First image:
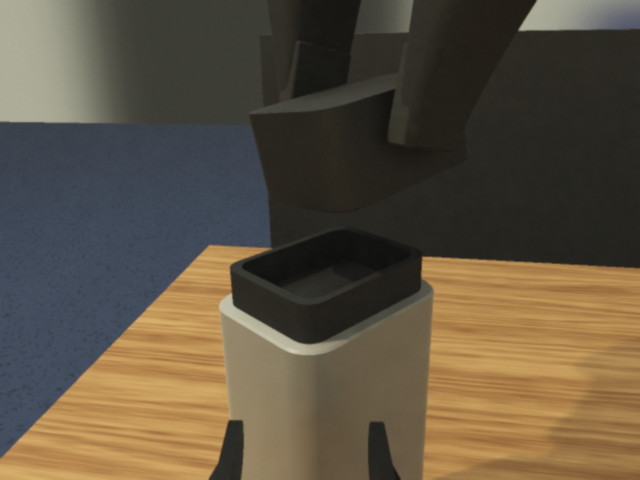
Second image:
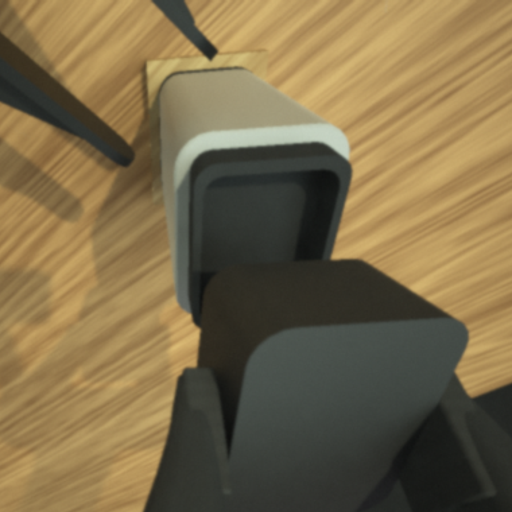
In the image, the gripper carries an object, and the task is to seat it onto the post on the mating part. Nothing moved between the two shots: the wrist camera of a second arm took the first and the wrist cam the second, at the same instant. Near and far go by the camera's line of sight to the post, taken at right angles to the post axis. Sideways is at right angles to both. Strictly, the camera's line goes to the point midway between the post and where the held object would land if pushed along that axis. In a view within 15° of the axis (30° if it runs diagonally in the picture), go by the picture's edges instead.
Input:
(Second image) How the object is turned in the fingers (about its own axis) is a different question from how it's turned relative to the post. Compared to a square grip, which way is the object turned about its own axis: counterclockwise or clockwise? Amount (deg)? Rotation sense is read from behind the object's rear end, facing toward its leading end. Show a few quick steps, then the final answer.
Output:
Across its leading end, its midline runs from (195, 365) to (349, 353)
Square in the fingers, that would run from (196, 365) to (349, 354)
So it's rolled about 0°
Answer: 0 deg

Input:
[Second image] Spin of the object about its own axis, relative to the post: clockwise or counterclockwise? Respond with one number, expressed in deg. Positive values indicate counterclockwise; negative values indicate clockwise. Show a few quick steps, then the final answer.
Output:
Across its leading end, its midline runs from (195, 365) to (349, 353)
Matched to the post, that would run from (195, 371) to (350, 348)
So it's rolled about 5° clockwise
Answer: -5

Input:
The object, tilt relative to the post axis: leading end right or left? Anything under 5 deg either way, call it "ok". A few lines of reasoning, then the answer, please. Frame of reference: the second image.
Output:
Leading end at (274, 359)
20 mm back along its center line: (318, 422)
If it were straight, that would be at (301, 431)
The difference has a component of 19.9 px right
At about 5.53 px/mm, that's 19.9 / 5.53 = 3.6 mm
Its rear end leans asin(3.6 / 20) = 10° that way, so its leading end points left
Answer: left

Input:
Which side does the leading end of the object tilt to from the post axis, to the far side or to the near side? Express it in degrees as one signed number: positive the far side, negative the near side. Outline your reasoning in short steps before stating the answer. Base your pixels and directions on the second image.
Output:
If it were straight, the object would be seen about 47° from end-on
It's seen about 45° from end-on
Its rear end leans 47 - 45 = 2° to the near side, so its leading end points to the far side
Answer: 2

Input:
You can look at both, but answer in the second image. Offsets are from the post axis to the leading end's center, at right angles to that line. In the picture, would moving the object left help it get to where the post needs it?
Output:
No

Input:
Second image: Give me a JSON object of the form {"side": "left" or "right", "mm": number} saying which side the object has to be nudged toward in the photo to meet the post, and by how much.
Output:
{"side": "right", "mm": 6.5}

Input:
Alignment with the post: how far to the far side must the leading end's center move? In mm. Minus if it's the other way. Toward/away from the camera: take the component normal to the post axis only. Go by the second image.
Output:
-15.1
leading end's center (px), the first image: (369, 178)
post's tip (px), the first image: (328, 259)
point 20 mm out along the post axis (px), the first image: (326, 187)
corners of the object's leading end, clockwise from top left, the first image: (260, 200), (385, 151), (479, 155), (346, 216)
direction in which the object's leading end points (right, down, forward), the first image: [0.20, 0.92, 0.33]
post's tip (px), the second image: (262, 255)
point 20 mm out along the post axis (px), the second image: (285, 304)
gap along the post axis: 19.1 mm
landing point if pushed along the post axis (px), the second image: (255, 310)
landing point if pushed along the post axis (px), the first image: (368, 242)

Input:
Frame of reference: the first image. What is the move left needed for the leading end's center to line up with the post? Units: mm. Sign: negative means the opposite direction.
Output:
11.2
